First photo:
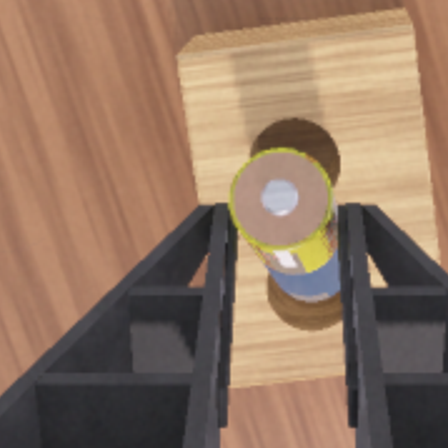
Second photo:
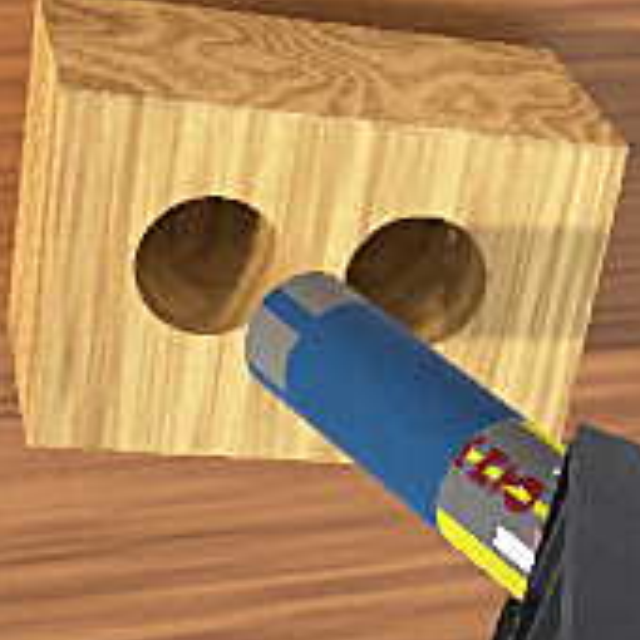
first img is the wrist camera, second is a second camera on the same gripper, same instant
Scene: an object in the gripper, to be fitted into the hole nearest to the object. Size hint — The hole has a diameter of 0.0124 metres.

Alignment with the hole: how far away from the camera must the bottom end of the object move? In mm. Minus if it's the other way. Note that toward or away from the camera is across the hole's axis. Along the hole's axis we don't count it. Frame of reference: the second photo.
-3.5

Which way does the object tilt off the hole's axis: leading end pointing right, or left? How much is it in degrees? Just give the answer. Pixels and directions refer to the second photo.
21 degrees left

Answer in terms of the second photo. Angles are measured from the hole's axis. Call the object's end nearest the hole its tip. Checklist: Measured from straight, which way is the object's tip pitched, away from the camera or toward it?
The tip is pitched 11° toward the camera.

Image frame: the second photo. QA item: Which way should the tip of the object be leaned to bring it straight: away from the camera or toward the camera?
The tip should be leaned 11° away from the camera.
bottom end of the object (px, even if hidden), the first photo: (311, 261)
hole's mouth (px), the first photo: (311, 287)
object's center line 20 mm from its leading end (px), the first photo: (299, 237)
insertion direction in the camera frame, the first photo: [0.04, -0.24, 0.97]
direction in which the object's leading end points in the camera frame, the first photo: [0.09, 0.16, 0.98]
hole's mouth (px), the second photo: (210, 267)
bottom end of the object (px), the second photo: (298, 329)
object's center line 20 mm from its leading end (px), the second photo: (444, 445)
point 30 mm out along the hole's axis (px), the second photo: (268, 442)
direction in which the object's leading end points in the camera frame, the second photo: [-0.62, -0.50, 0.61]
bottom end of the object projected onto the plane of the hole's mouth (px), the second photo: (280, 284)
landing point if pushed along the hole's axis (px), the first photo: (313, 245)
